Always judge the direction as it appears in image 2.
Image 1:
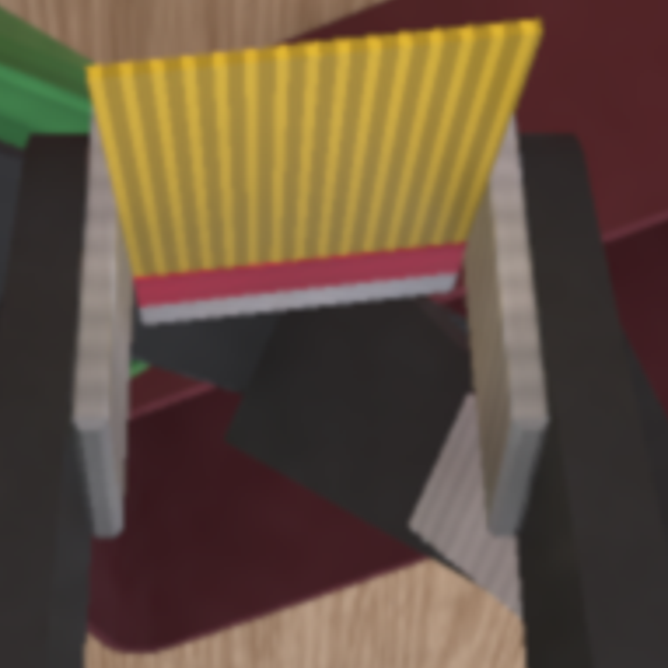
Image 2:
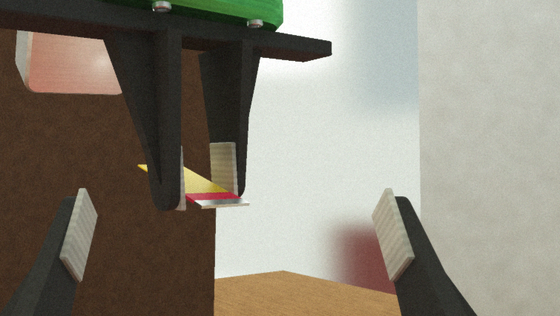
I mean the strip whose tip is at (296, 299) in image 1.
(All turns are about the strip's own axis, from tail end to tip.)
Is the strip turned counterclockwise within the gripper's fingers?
no
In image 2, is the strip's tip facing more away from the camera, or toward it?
toward
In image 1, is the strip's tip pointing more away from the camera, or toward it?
away
